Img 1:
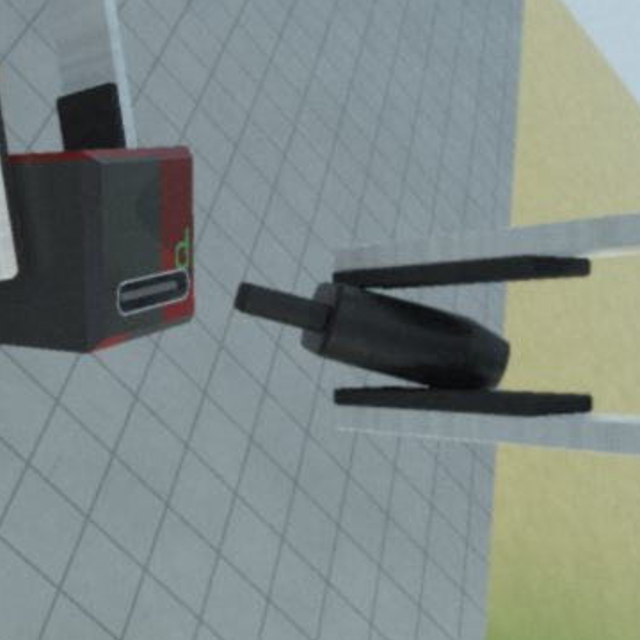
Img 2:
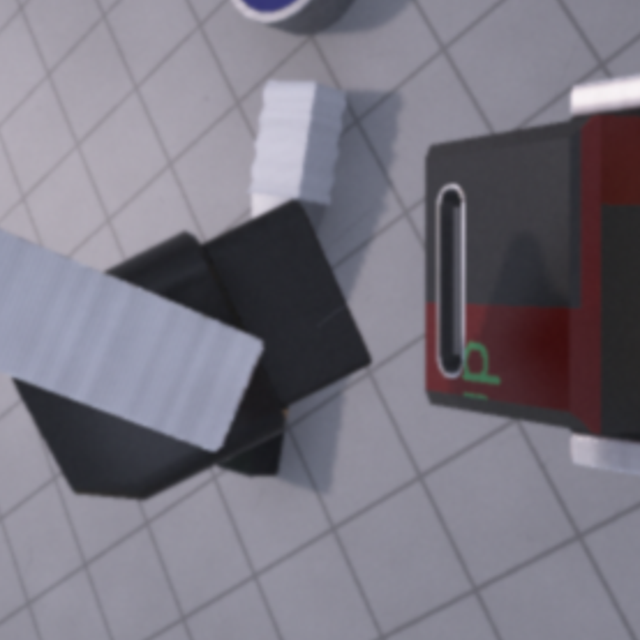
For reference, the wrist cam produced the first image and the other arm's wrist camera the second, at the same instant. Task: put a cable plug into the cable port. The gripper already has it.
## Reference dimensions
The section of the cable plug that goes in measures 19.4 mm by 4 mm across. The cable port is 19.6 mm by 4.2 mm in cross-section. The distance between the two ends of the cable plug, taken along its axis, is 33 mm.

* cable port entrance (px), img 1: [154, 290]
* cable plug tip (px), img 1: [240, 295]
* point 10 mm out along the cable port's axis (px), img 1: [216, 294]
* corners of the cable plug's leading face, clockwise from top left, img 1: [240, 281], [249, 282], [240, 312], [232, 307]
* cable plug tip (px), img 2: [334, 281]
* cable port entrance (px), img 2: [451, 281]
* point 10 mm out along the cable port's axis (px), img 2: [366, 281]
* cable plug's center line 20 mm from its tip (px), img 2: [158, 370]
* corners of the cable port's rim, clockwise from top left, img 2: [439, 189], [462, 186], [462, 375], [439, 372]
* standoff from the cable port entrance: 13.7 mm
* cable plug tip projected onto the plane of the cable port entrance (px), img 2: [450, 281]
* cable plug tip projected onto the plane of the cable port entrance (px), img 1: [154, 291]
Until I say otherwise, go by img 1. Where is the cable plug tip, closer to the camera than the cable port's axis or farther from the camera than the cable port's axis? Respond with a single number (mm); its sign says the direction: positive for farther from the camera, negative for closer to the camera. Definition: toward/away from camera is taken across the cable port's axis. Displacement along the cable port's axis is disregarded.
0.0
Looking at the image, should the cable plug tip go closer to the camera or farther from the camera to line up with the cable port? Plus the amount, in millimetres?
0.0 mm
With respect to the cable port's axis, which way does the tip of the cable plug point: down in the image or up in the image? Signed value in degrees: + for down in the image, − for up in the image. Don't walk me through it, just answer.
-12
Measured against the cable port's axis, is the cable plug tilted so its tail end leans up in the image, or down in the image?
down
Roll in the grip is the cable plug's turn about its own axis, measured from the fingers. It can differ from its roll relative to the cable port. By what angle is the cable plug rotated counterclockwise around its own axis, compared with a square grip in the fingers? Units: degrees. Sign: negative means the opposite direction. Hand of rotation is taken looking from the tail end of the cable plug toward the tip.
4
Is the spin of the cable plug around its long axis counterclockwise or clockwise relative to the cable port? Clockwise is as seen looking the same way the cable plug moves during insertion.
clockwise
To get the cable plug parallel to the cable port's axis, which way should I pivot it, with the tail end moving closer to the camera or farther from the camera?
closer
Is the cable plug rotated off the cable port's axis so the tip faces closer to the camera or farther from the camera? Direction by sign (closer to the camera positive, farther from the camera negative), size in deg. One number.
30
